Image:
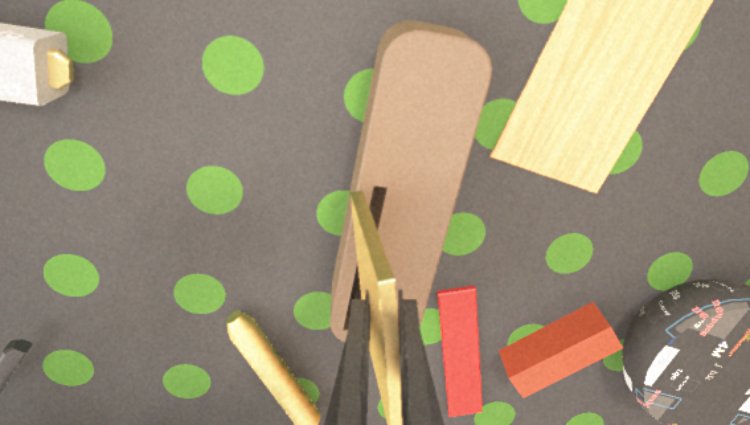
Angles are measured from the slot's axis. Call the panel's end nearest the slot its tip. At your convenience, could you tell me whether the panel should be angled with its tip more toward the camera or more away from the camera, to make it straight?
Away
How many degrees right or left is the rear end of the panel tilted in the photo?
9° right.
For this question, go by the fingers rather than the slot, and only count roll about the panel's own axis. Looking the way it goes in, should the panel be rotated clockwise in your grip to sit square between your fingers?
Yes
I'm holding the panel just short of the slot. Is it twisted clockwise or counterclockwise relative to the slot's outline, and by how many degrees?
Counterclockwise, 15 degrees.
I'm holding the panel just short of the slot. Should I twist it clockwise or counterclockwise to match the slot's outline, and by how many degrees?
Clockwise, 15 degrees.
